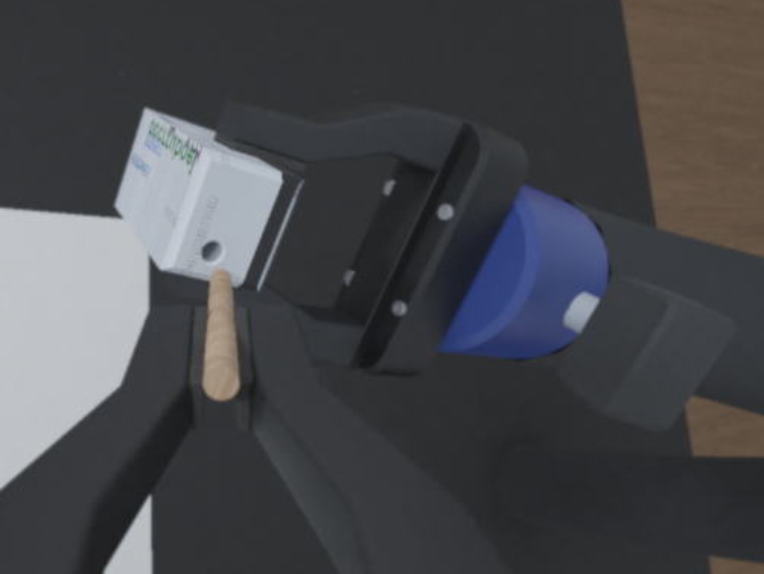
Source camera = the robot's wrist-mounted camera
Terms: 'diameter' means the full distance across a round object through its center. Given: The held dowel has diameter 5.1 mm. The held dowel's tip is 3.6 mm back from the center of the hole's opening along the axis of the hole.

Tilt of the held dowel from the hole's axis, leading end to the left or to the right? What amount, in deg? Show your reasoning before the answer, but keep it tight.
Leading end at x=220, y=279
50 mm back along its center line: x=221, y=344
If it were straight, that would be at x=318, y=388
The difference has a component of 91.9 px to the left
At about 5.46 px/mm, that's 91.9 / 5.46 = 16.8 mm
Its tail end leans asin(16.8 / 50) = 20° that way, so its leading end points to the right
=> 20 degrees right

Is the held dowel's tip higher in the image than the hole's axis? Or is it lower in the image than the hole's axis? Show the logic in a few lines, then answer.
Leading end at x=220, y=279, hole at x=212, y=252
Gap along the axis ≈ 3.6 mm
Pushed straight in, it lands at x=215, y=273
Its miss has a component of 21.2 px toward the bottom of the picture
Scale that way ≈ 3.82 px/mm
Offset = 21.2 / 3.82 = 5.5 mm
=> Lower

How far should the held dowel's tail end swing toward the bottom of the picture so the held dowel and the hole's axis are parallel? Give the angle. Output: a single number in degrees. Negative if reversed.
11

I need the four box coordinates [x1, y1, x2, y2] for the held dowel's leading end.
[210, 268, 231, 289]

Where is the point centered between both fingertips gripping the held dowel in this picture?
x=221, y=328

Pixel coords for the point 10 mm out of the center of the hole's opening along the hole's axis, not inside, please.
x=227, y=268
